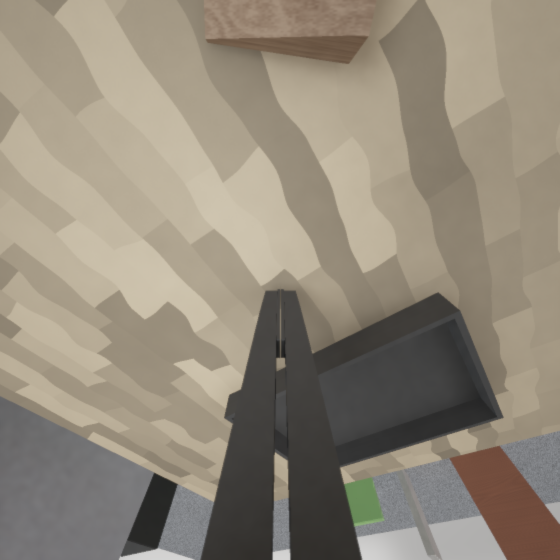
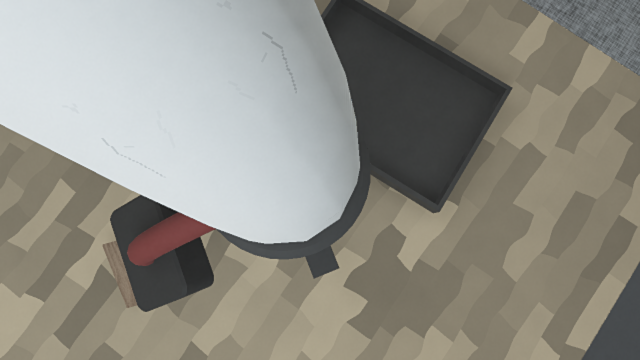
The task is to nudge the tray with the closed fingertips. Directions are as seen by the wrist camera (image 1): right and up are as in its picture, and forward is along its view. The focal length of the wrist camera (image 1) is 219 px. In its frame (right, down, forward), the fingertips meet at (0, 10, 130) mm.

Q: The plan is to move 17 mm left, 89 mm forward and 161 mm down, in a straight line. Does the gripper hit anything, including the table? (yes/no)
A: yes

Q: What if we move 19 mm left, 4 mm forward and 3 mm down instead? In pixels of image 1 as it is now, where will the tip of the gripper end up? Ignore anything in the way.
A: (248, 302)

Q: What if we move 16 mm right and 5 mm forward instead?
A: (306, 296)

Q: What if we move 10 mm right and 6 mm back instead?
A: (298, 297)

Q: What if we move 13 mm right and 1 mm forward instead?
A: (302, 296)

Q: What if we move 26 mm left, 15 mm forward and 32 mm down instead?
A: (241, 342)

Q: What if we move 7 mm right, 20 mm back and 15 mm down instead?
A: (295, 329)
